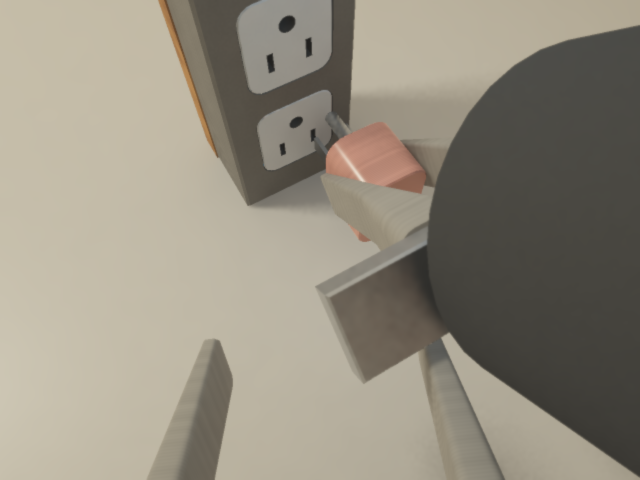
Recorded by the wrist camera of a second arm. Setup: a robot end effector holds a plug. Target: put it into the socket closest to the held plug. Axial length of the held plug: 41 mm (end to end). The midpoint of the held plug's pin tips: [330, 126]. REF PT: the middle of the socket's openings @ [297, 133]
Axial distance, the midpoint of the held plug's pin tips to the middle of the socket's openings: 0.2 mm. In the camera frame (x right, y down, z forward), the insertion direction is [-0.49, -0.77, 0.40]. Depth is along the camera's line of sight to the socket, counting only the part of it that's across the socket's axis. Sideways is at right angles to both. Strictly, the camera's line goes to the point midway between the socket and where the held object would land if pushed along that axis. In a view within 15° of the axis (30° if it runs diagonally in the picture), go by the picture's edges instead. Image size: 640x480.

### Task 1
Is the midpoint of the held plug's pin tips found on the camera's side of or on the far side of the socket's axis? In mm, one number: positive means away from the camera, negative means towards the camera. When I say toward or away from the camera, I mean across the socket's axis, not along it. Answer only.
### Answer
9
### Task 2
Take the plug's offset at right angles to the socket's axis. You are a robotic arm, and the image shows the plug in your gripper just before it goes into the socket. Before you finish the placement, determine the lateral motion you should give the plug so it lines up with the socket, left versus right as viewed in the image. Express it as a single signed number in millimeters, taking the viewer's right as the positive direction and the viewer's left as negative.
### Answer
-11 mm
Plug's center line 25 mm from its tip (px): [366, 174]
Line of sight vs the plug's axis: 56.1°
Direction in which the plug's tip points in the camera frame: [-0.49, -0.77, 0.41]
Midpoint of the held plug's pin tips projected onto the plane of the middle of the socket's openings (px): [329, 126]
